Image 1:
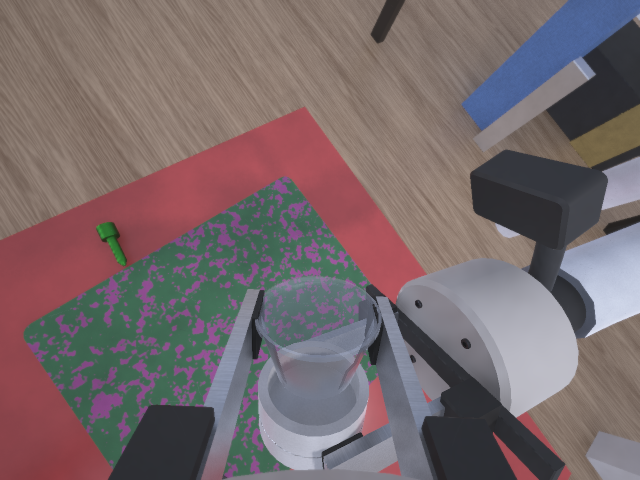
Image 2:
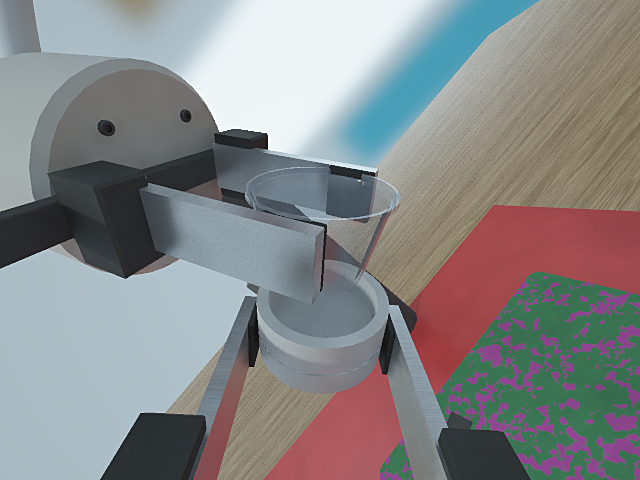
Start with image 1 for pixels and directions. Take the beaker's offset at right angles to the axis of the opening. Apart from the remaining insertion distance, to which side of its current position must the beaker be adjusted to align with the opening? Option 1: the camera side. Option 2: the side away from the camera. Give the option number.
2

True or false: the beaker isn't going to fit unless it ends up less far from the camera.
False

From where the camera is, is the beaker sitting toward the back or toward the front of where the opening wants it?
front
